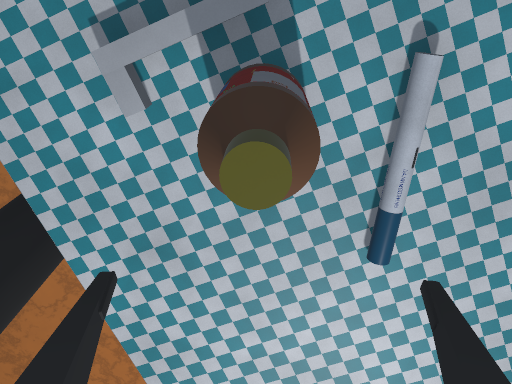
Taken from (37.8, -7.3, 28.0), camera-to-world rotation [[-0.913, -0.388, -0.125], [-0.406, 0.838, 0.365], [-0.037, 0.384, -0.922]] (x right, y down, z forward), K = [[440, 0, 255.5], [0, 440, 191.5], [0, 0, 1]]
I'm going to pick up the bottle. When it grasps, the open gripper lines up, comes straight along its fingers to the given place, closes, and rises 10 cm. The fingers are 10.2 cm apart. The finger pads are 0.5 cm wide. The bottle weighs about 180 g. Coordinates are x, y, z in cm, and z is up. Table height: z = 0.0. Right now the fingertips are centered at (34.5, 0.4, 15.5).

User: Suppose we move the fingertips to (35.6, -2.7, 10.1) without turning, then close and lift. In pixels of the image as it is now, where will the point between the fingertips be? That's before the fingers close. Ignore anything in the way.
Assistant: (275, 139)

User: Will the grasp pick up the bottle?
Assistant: Yes.

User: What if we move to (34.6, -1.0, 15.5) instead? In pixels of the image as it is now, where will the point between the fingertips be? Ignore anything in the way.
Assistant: (279, 245)

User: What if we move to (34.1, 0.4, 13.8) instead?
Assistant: (277, 256)

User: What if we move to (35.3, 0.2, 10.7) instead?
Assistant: (253, 206)
